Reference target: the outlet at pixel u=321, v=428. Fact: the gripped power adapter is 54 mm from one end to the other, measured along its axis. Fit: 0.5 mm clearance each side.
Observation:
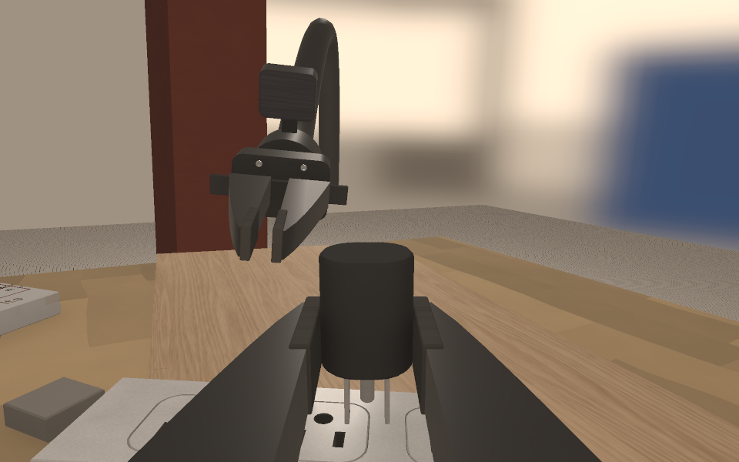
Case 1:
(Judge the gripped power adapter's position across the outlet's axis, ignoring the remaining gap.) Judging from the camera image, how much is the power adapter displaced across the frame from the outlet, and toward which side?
14.9 mm toward the right
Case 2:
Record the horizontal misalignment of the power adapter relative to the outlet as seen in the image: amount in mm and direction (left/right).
14.9 mm right
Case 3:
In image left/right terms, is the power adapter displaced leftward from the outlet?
No
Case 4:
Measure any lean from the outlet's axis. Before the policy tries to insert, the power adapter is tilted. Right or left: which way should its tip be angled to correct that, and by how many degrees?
Left, 2 degrees
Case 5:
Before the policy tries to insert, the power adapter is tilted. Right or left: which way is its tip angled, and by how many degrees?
Right, 2 degrees
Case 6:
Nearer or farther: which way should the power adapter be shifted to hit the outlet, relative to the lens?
Nearer
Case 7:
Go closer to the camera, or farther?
Closer.
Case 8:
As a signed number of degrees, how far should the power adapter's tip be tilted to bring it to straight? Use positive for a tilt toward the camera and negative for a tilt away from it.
+2°
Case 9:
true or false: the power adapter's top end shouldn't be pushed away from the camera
false
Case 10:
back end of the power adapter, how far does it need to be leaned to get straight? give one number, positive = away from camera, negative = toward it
+2°
